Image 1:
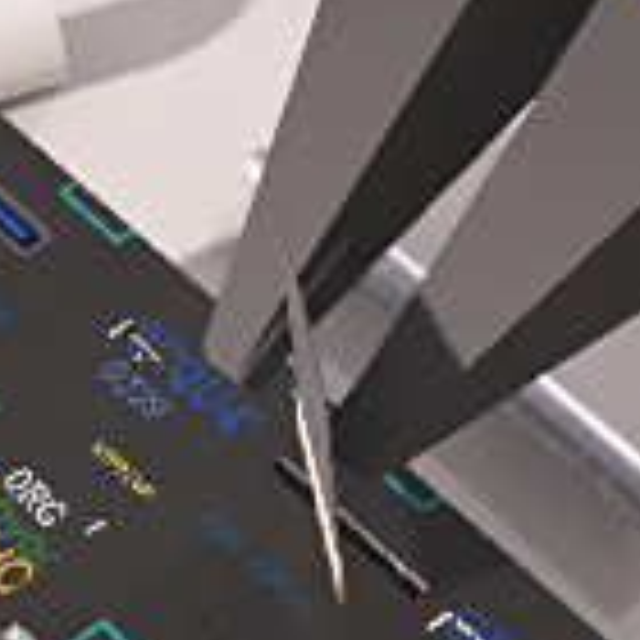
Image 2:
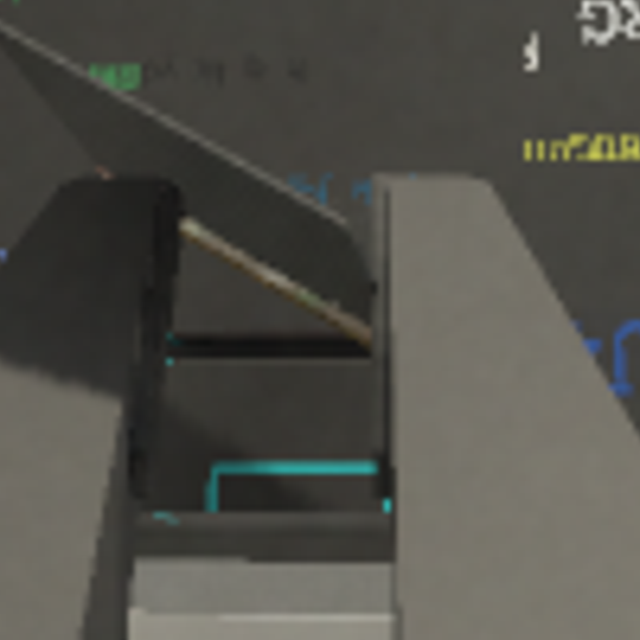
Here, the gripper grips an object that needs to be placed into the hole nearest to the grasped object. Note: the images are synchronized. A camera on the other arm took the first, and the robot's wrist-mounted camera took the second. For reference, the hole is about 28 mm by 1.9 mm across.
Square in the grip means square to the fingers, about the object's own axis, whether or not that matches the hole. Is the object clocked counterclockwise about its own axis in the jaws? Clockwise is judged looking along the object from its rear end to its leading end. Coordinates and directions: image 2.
no
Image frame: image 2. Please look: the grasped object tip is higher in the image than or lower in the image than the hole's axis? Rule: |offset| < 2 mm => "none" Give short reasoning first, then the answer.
Leading end at (263, 279), hole at (277, 346)
Gap along the axis ≈ 5.7 mm
Pushed straight in, it lands at (274, 294)
Its miss has a component of 52.2 px up in the image
Scale that way ≈ 12.64 px/mm
Offset = 52.2 / 12.64 = 4.1 mm
Answer: higher
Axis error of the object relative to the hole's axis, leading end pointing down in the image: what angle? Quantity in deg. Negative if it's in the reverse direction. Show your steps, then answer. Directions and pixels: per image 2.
Leading end at (263, 279)
30 mm back along its center line: (187, 165)
If it were straight, that would be at (183, 177)
The difference has a component of 12.0 px up in the image
At about 15.64 px/mm, that's 12.0 / 15.64 = 0.8 mm
Its rear end leans asin(0.8 / 30) = 2° that way, so its leading end points down in the image
Answer: 2
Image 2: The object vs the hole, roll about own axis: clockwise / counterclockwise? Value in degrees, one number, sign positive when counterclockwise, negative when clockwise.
-30
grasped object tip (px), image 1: (322, 518)
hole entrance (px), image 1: (345, 526)
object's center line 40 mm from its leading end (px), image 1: (303, 307)
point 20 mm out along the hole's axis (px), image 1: (342, 428)
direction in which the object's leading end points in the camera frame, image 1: [0.10, 0.61, 0.79]
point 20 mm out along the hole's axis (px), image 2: (231, 295)
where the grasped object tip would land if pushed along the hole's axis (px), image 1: (323, 545)
